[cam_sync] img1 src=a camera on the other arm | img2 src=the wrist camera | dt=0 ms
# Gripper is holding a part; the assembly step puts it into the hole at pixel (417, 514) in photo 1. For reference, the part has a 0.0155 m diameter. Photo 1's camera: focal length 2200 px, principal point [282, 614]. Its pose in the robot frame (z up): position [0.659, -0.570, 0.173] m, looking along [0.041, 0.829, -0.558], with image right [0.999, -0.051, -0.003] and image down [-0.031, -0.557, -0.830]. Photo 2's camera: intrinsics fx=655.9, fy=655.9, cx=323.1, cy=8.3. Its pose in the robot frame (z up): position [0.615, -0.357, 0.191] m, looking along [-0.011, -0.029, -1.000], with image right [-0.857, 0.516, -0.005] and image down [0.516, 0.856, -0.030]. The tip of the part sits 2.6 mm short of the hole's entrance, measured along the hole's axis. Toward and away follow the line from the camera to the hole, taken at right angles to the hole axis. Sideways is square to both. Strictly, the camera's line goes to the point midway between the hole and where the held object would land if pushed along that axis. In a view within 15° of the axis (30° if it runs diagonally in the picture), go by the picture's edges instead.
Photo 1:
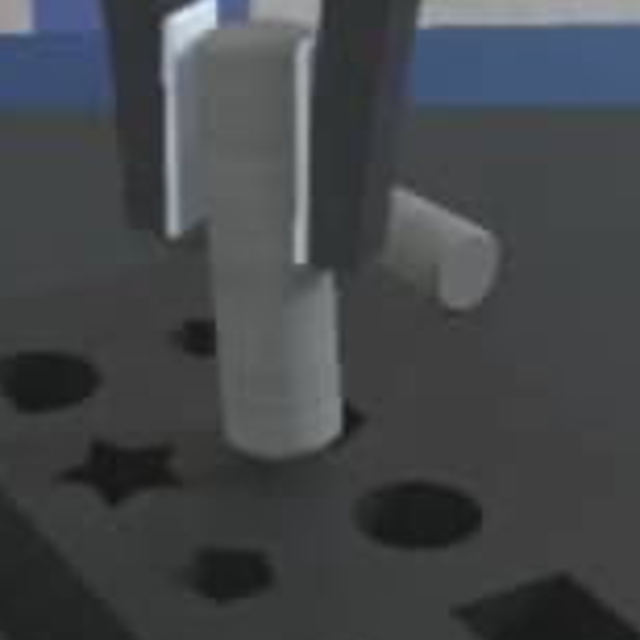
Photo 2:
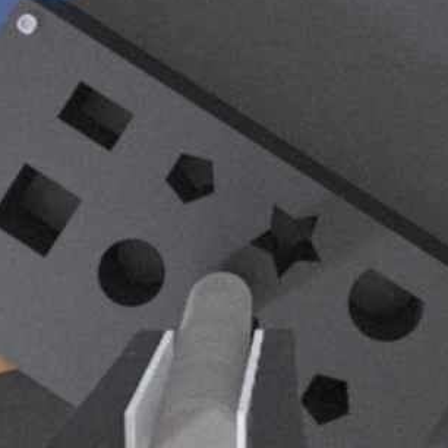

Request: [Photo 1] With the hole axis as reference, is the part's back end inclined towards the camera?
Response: no

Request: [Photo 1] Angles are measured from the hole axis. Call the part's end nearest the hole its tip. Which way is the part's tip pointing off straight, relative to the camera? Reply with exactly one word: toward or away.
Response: toward

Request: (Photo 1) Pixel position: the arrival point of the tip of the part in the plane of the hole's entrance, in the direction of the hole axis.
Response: [283, 452]

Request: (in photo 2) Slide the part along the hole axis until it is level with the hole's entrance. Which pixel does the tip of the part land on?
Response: [222, 297]

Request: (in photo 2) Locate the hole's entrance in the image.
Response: [131, 272]

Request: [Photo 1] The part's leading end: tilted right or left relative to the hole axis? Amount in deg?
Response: right, 4°

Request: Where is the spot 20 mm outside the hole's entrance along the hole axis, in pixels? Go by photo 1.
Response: [422, 375]

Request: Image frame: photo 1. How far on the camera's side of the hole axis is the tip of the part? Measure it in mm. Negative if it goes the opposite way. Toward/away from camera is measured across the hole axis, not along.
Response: -15

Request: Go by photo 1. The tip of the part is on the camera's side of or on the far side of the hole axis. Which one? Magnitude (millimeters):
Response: far side, 15 mm

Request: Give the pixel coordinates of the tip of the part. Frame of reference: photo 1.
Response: [283, 435]

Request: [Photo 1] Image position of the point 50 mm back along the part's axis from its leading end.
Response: [256, 62]

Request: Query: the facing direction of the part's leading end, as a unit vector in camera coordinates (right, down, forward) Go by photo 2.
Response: [-0.08, 0.00, 1.00]

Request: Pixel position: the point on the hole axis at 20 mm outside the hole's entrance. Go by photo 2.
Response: [104, 306]

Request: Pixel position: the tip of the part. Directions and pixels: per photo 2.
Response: [220, 302]

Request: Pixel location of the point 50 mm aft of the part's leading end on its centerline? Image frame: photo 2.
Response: [198, 434]

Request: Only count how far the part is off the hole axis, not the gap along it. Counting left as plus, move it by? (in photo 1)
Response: -18 mm

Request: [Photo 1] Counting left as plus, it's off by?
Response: 18 mm

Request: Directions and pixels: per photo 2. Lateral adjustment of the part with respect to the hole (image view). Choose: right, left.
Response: Left
